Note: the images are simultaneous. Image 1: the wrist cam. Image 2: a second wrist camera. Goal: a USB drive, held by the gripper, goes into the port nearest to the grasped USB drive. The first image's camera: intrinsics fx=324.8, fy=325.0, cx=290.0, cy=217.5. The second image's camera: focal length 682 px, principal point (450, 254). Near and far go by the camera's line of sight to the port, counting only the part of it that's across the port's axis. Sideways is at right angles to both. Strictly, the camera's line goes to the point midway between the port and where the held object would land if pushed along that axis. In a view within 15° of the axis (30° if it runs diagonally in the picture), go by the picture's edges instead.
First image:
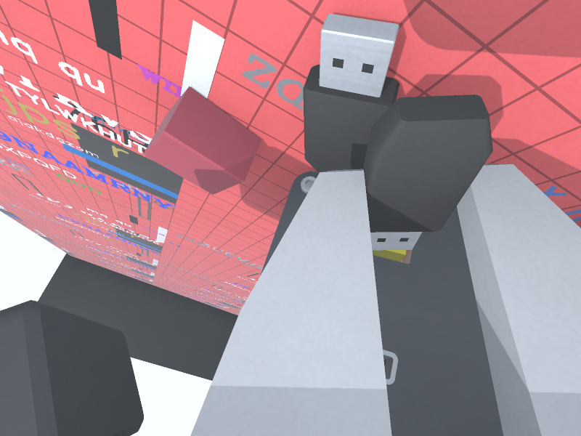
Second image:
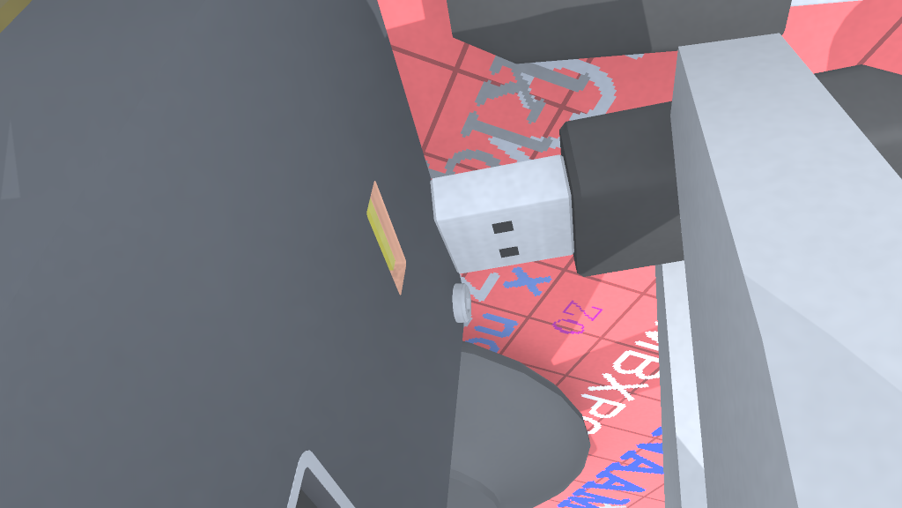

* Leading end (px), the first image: (386, 242)
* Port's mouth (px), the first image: (387, 250)
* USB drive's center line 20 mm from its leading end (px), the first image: (405, 197)
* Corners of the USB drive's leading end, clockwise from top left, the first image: (362, 235), (409, 234), (412, 250), (364, 250)
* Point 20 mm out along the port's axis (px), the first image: (403, 220)
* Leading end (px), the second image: (444, 229)
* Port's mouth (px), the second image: (388, 240)
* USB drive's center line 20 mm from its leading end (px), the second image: (655, 192)
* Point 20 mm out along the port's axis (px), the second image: (592, 224)
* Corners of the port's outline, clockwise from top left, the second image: (374, 178), (406, 262), (400, 296), (366, 214)
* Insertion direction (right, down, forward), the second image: [-0.98, 0.07, 0.21]
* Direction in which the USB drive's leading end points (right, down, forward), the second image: [-0.98, 0.17, 0.12]
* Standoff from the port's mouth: 6 mm
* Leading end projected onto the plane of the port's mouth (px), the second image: (384, 234)
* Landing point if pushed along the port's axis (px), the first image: (383, 250)

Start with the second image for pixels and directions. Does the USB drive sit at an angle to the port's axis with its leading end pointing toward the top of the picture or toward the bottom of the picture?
Down

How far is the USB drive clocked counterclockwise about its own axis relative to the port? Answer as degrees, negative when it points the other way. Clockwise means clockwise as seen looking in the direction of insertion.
17

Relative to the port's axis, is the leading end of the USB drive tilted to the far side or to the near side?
Near side

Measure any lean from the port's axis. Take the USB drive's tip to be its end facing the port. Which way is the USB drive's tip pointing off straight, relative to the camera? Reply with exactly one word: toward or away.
toward

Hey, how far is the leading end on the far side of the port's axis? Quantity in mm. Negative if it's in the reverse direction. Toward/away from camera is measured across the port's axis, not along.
-1

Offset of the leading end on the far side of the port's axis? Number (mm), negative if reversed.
-1
